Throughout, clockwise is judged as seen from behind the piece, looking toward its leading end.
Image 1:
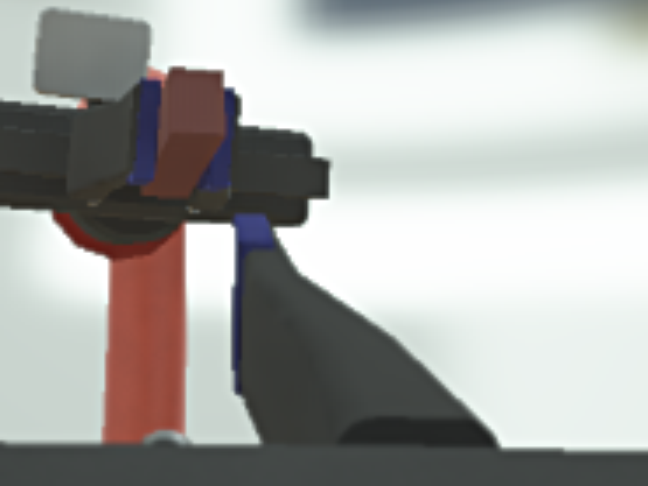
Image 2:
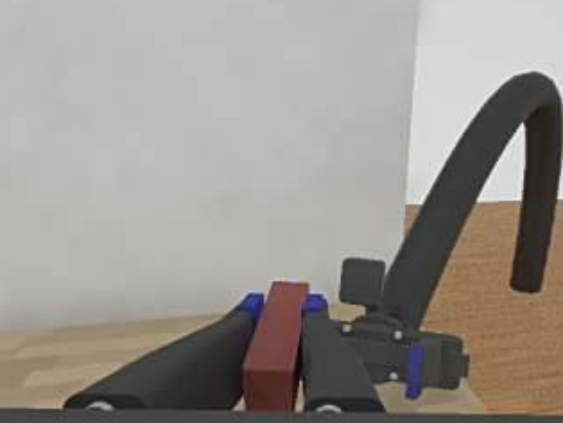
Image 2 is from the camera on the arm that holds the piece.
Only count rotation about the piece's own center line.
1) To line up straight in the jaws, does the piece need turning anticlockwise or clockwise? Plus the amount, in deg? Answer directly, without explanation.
2.3 degrees anticlockwise
